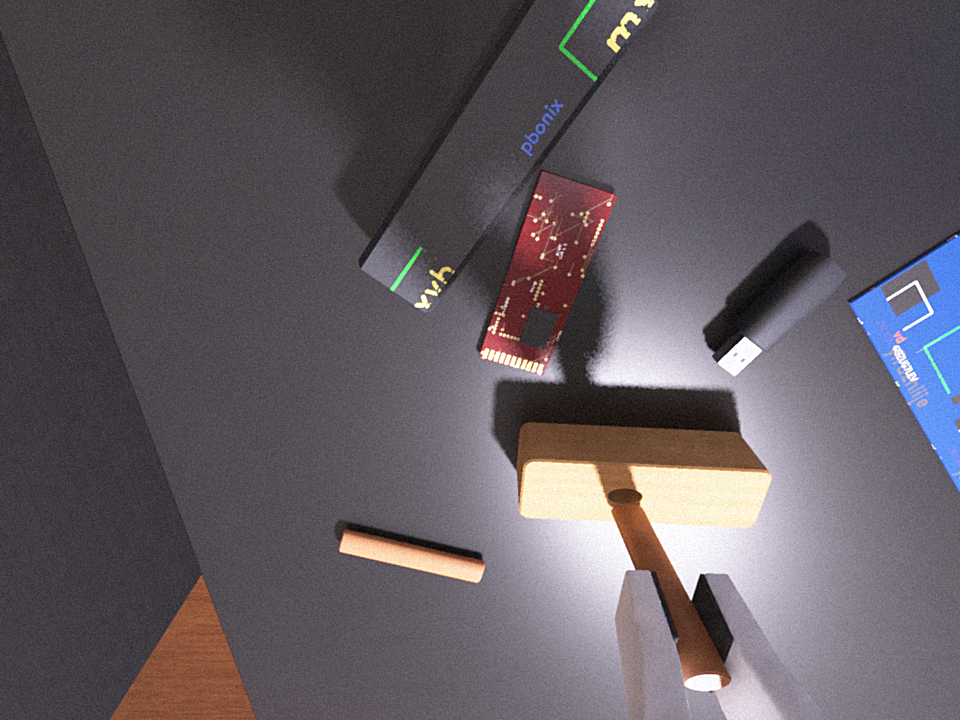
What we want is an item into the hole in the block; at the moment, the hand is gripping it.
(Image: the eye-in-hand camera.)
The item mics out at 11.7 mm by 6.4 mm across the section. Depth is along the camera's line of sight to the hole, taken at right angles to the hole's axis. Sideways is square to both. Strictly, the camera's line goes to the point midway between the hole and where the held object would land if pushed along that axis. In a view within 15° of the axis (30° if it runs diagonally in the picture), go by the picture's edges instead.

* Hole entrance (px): (625, 496)
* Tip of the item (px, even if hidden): (626, 510)
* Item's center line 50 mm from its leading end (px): (686, 636)
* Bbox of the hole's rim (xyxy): [608, 489, 642, 504]
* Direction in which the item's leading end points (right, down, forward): [-0.04, -0.38, 0.93]
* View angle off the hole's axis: 43 degrees
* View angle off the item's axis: 42 degrees
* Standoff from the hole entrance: 1.5 mm
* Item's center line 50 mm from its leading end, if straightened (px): (673, 646)
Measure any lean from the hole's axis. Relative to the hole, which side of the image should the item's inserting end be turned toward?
Right
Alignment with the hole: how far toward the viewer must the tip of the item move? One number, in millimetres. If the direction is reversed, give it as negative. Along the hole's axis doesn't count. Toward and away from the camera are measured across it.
4.7
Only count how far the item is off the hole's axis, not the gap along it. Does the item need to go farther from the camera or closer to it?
Closer to the camera, by 4.7 mm.
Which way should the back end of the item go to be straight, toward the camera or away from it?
Away from the camera, by 2°.
